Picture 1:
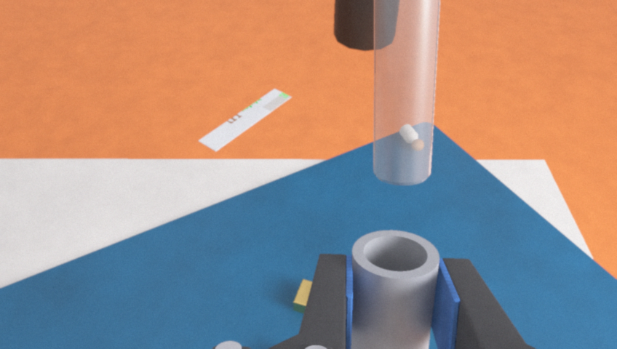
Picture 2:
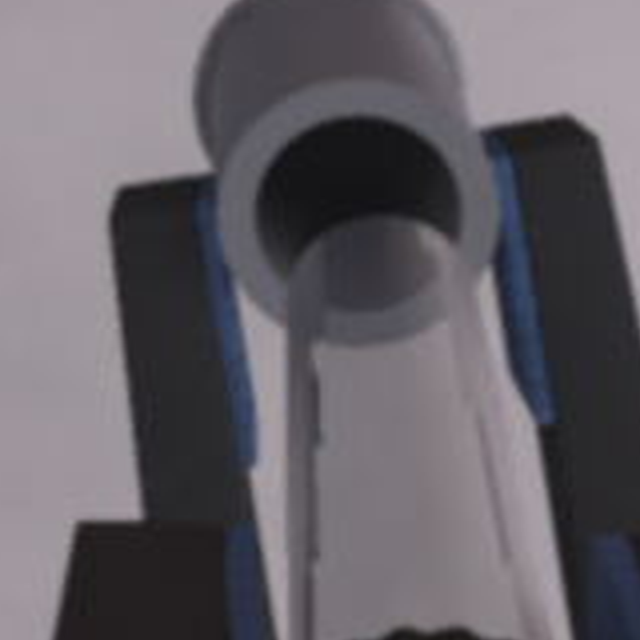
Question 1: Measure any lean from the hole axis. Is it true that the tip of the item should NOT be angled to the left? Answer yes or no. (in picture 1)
no
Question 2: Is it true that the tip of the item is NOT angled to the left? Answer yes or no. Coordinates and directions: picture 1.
yes
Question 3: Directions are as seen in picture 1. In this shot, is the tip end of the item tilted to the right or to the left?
It's tilted to the right.
